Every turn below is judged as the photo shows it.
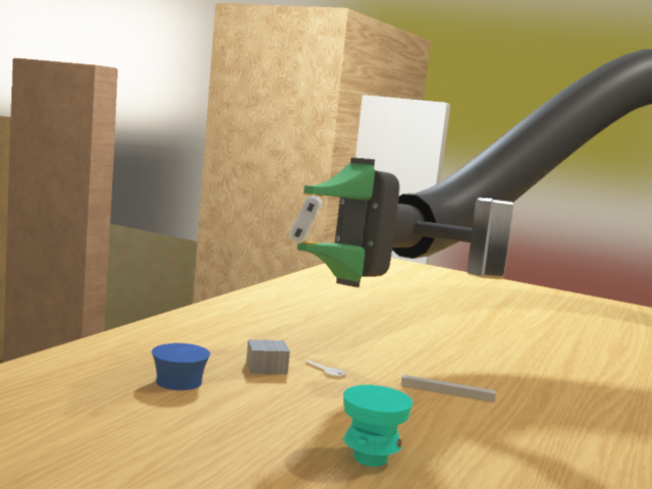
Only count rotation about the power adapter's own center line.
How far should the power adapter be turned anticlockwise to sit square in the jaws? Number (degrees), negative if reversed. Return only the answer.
19
